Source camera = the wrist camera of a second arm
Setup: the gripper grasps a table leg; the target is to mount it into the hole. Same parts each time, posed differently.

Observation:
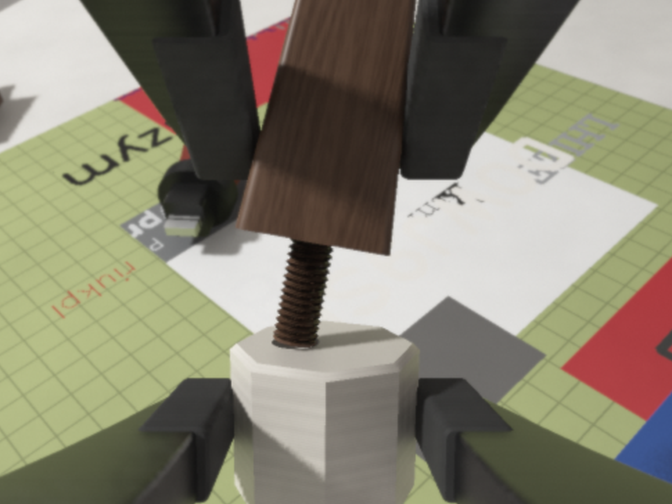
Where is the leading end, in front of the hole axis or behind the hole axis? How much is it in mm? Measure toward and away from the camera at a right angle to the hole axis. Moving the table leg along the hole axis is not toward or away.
In front, 2 mm

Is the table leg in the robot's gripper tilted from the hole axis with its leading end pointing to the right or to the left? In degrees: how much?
Left, 10 degrees

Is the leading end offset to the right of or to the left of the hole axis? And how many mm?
0 mm
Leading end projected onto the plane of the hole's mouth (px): (294, 345)
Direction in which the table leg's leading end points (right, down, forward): [-0.18, 0.96, 0.23]

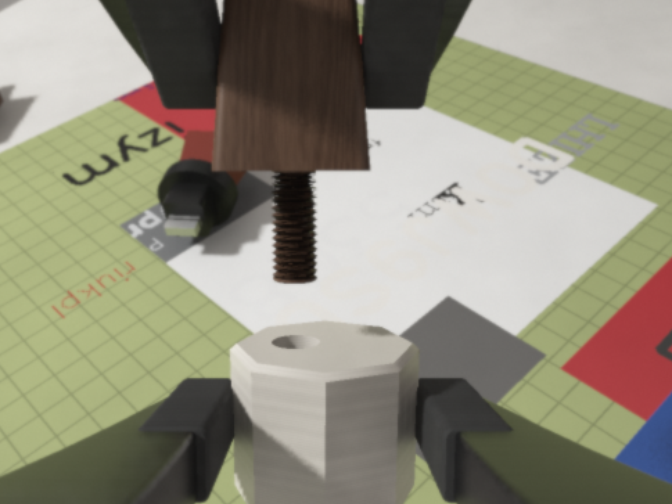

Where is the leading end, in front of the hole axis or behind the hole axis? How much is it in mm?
0 mm

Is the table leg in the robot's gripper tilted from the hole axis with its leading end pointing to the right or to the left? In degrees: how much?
0 degrees

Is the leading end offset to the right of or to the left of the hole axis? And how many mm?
0 mm
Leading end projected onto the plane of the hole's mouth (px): (295, 341)
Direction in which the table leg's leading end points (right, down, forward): [0.00, 0.97, 0.25]

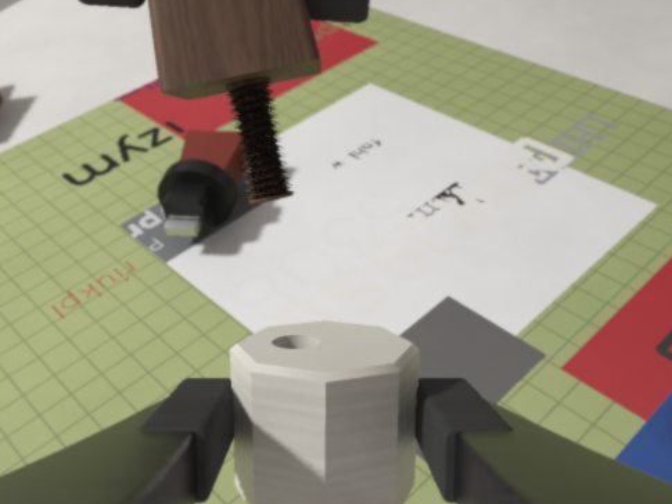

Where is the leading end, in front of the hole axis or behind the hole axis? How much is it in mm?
0 mm

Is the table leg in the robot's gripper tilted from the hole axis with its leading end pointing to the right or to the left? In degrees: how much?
Right, 11 degrees

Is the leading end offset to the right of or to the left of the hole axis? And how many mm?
Left, 4 mm
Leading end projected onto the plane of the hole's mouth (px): (274, 342)
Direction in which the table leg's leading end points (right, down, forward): [0.19, 0.95, 0.25]

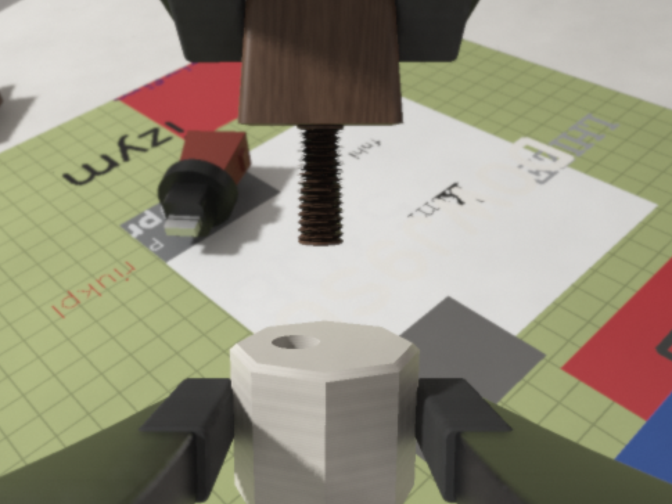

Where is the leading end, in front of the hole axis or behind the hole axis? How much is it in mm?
In front, 3 mm

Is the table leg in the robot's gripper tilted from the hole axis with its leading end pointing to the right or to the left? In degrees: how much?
0 degrees

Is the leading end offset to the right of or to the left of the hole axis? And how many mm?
Right, 4 mm
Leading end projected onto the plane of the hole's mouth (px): (320, 346)
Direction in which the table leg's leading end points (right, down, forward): [0.00, 0.97, 0.25]

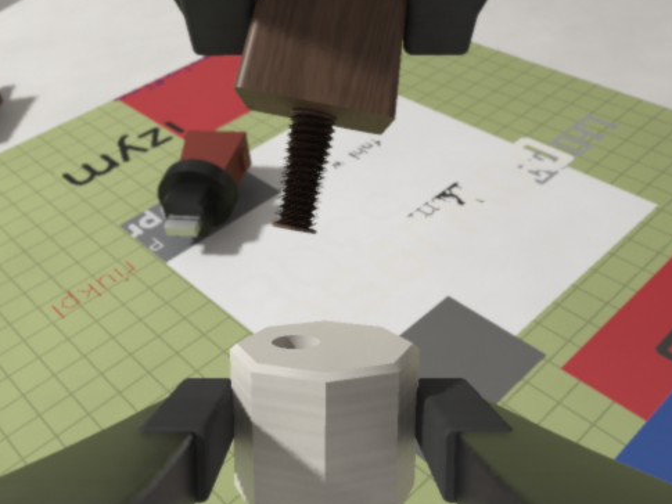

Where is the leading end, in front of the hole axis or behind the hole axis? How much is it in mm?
In front, 3 mm

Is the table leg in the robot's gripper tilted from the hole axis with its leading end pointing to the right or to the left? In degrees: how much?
Left, 11 degrees

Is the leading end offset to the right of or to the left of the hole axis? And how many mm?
0 mm
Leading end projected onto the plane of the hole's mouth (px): (295, 347)
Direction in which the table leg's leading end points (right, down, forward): [-0.18, 0.97, 0.15]

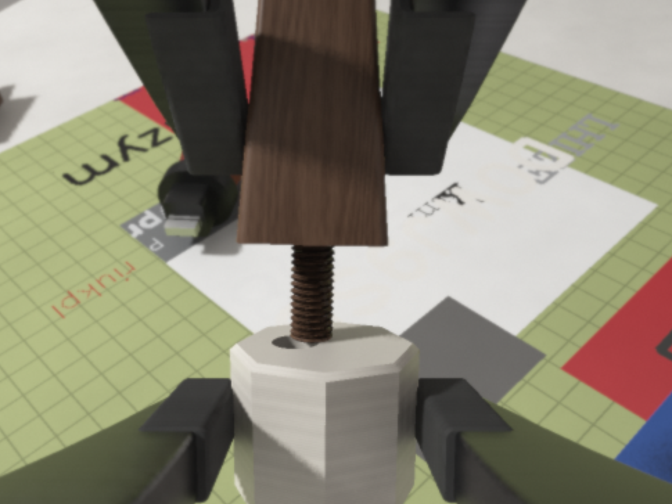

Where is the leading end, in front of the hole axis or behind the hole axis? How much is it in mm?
Behind, 2 mm

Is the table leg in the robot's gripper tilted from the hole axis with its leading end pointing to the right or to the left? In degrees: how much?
Left, 1 degree

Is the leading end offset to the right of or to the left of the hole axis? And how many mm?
Right, 3 mm
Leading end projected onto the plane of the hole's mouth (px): (311, 338)
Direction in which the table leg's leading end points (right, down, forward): [-0.02, 0.96, 0.29]

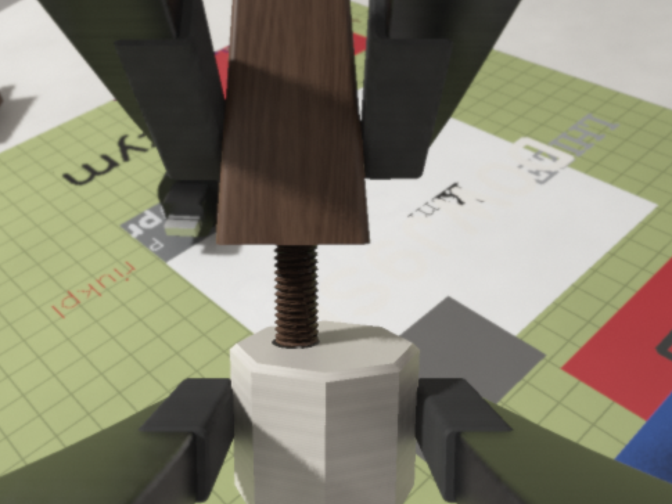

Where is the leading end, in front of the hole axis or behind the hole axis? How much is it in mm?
0 mm

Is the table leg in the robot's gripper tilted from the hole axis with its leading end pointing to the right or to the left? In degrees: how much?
0 degrees

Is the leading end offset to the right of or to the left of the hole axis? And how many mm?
0 mm
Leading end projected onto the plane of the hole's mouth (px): (296, 341)
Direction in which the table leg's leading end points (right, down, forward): [0.00, 0.97, 0.25]

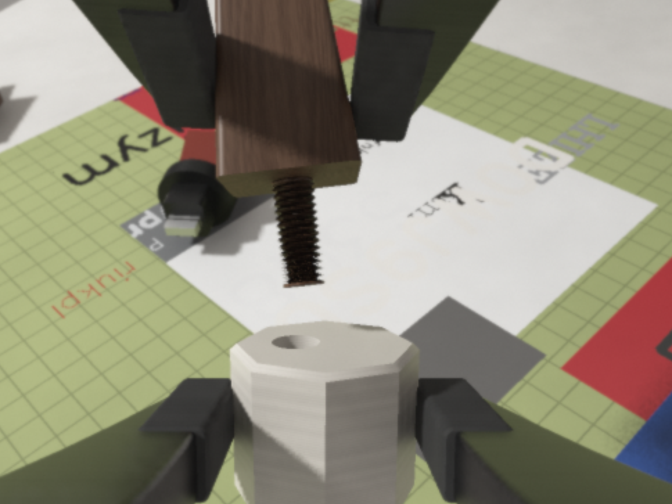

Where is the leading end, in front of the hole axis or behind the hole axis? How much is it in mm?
Behind, 4 mm

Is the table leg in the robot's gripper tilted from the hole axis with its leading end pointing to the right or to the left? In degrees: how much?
Right, 6 degrees

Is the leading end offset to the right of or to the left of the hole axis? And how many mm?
Right, 2 mm
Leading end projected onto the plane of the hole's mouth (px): (304, 335)
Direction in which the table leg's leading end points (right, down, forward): [0.11, 0.99, 0.03]
